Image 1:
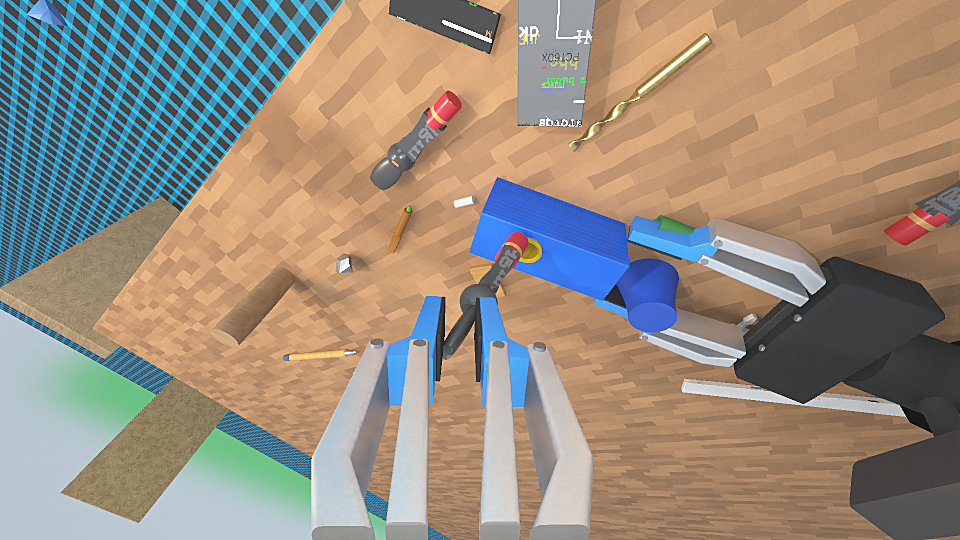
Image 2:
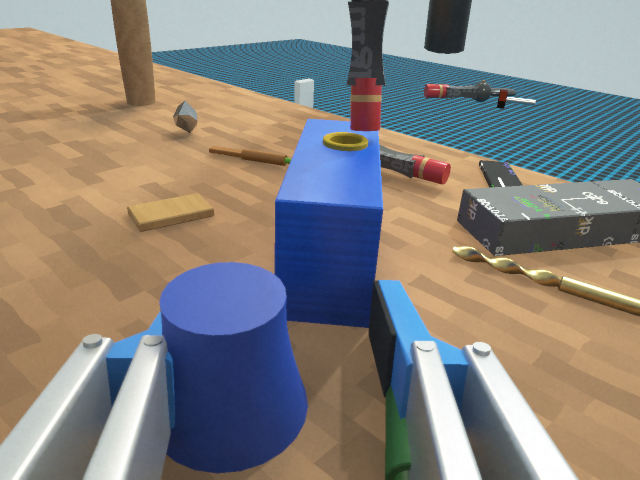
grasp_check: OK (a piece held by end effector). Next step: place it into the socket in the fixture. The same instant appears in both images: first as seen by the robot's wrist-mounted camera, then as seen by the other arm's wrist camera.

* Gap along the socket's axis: 2 mm
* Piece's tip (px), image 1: (518, 240)
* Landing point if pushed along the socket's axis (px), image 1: (519, 238)
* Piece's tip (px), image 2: (365, 130)
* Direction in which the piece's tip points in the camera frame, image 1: [0.43, -0.61, 0.67]
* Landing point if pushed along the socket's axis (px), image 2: (364, 134)
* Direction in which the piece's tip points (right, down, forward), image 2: [0.00, 0.95, 0.30]
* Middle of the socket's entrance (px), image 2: (345, 138)
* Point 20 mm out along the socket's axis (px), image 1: (522, 271)
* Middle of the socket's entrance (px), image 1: (526, 251)
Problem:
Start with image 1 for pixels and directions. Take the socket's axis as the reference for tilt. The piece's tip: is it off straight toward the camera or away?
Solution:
Toward, by 2°.
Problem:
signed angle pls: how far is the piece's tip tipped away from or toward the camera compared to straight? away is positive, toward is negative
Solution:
-2°
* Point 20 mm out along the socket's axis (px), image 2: (348, 91)
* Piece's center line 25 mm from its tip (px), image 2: (366, 70)
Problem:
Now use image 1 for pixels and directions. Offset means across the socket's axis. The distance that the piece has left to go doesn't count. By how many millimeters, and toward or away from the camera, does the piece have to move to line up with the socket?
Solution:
9 mm away from the camera.
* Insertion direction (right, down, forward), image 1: [0.24, -0.65, 0.72]
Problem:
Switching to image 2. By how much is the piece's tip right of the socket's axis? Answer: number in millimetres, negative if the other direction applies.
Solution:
8
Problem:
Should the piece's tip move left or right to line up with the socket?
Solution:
Left
